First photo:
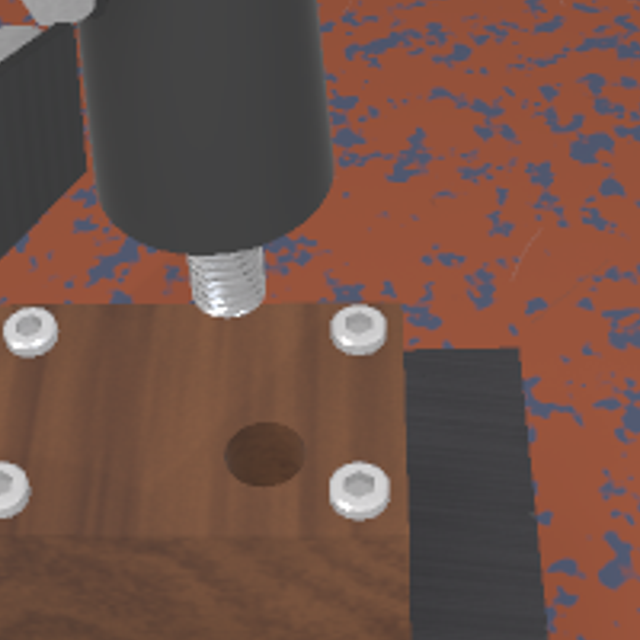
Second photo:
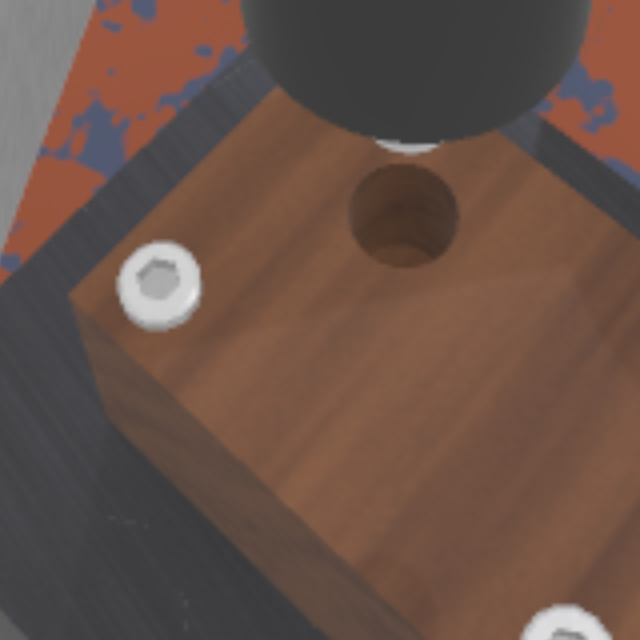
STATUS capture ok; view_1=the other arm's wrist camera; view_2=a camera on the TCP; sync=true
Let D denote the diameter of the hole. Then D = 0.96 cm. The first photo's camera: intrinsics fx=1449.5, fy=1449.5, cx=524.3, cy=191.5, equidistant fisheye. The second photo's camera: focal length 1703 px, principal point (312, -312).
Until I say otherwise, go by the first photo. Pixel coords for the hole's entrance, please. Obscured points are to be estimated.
(265, 454)
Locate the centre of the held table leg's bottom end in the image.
(229, 292)
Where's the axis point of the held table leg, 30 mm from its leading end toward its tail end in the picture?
(202, 65)
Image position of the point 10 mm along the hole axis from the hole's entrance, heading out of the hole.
(258, 400)
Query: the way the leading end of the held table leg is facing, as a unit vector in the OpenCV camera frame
[-0.06, 0.73, 0.68]
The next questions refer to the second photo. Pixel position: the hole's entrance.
(403, 214)
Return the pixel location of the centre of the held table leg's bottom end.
(409, 106)
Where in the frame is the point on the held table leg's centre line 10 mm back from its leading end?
(412, 37)
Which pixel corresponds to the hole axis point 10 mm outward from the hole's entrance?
(405, 161)
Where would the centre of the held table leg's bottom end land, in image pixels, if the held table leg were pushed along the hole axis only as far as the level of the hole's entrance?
(403, 249)
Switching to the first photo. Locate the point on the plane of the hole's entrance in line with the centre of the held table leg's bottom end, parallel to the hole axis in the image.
(249, 437)
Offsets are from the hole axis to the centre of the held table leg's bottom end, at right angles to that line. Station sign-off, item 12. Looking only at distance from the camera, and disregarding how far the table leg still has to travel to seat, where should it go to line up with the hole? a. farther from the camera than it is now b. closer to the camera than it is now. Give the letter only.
b
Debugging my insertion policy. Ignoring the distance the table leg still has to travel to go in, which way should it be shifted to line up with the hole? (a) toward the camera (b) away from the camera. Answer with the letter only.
a
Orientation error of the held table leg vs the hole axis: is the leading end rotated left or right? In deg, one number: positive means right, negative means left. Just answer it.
0
